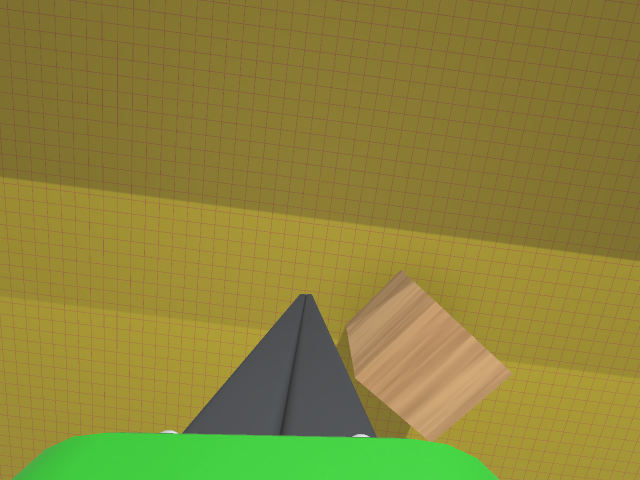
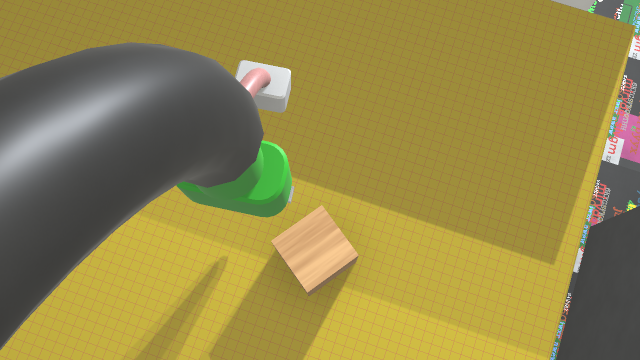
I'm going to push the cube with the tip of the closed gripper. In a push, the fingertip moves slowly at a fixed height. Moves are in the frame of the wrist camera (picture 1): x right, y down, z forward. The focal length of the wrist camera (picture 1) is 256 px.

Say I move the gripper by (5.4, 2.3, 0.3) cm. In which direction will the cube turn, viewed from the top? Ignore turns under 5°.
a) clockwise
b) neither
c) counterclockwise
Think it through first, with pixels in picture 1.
The push goes from (306, 299) to (394, 336).
In picture 1, it goes mostly right.
The center of mass is at (414, 344).
The push's line passes through the center of mass.
Pushing right, through the center of mass, slides it with almost no turn.
Answer: b
